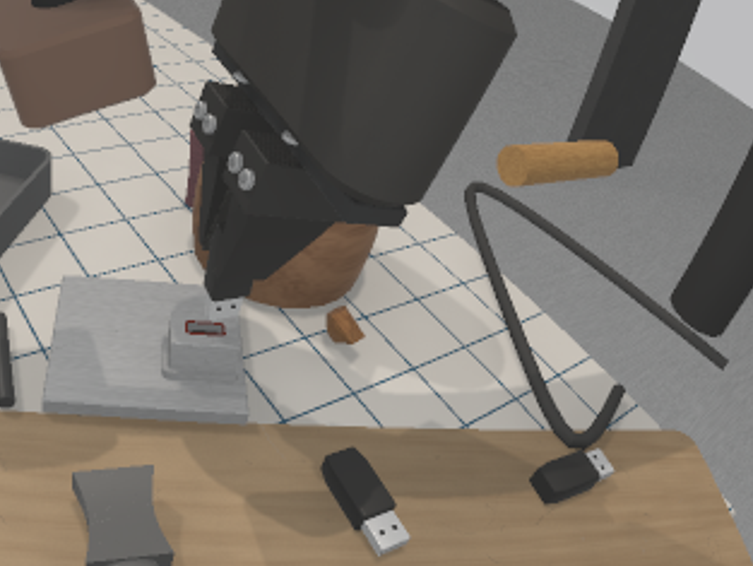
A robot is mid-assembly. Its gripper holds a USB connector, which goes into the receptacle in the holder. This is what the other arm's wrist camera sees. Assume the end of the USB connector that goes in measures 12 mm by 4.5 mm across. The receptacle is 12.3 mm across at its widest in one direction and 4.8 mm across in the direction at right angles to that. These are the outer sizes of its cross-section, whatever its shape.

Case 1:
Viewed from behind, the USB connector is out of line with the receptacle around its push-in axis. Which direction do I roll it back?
Clockwise
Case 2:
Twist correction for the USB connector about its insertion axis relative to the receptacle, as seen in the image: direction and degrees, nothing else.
clockwise 19°
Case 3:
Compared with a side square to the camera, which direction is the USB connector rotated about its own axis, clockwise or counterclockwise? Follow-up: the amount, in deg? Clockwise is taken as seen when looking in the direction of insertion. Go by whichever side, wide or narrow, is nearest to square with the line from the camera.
Counterclockwise, 30°
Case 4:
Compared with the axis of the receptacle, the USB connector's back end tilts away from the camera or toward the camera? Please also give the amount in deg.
Toward, 3°
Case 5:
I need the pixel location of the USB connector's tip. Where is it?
(221, 314)
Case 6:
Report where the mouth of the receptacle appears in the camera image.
(205, 328)
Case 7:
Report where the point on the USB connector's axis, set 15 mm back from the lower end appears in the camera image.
(227, 283)
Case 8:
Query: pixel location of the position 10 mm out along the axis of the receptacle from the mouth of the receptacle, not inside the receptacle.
(209, 307)
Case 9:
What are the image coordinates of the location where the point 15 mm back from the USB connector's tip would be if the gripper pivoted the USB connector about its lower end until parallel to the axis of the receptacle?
(227, 282)
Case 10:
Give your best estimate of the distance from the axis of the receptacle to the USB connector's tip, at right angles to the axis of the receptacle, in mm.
5.5 mm
